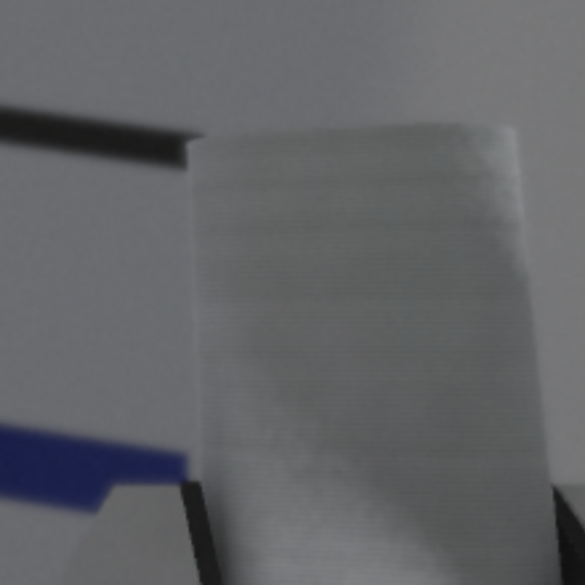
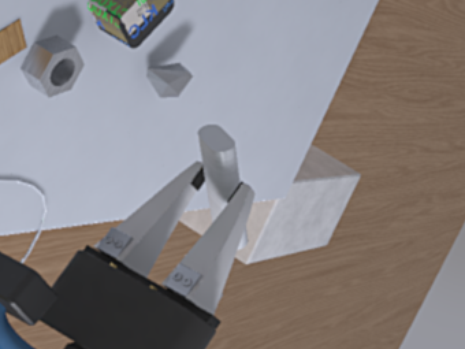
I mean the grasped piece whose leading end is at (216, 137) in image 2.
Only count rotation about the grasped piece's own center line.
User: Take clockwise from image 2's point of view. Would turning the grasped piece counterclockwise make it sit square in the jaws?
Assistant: yes
